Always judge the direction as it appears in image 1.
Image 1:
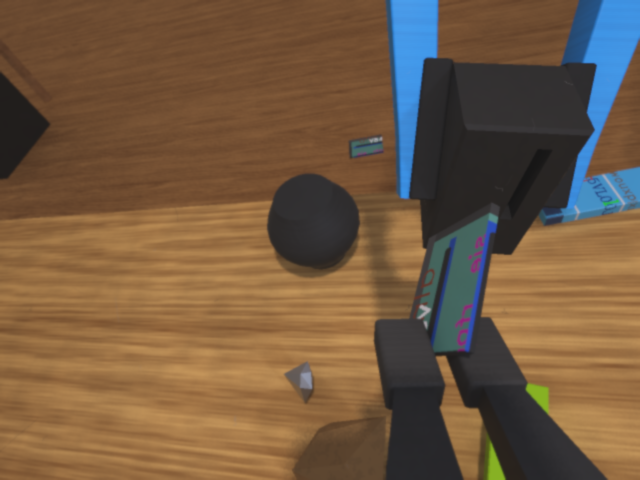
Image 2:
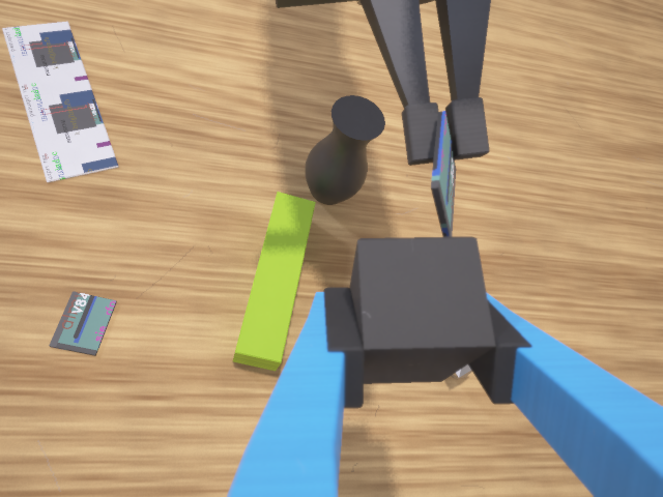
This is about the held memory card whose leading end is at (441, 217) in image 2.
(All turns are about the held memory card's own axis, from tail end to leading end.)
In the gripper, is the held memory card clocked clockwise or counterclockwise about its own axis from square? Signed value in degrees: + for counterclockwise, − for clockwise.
-19
